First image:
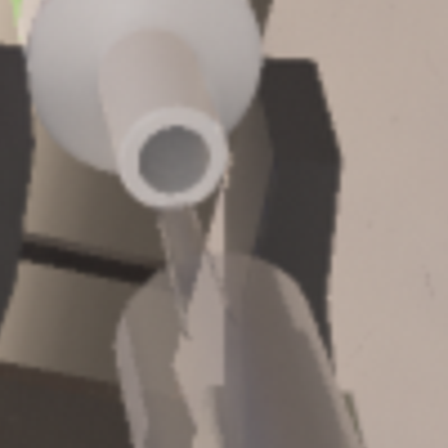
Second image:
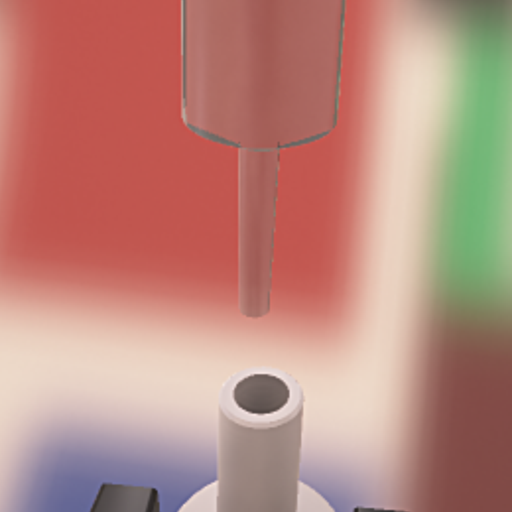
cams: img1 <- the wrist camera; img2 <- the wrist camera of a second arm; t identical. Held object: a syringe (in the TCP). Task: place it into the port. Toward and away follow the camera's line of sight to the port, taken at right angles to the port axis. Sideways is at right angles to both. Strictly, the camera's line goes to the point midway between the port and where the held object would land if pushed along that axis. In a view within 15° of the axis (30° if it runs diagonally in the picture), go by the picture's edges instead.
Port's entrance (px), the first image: (173, 160)
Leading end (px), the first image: (177, 218)
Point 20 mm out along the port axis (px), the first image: (203, 255)
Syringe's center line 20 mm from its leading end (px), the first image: (209, 327)
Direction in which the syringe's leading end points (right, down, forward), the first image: [0.00, -0.55, 0.83]
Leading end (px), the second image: (254, 308)
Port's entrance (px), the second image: (261, 393)
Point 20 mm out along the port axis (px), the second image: (267, 240)
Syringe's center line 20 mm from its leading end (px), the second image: (259, 139)
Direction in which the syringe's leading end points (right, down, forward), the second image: [-0.06, 0.92, 0.39]
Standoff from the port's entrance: 11.8 mm
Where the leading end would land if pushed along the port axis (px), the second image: (251, 395)
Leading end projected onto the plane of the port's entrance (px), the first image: (161, 164)
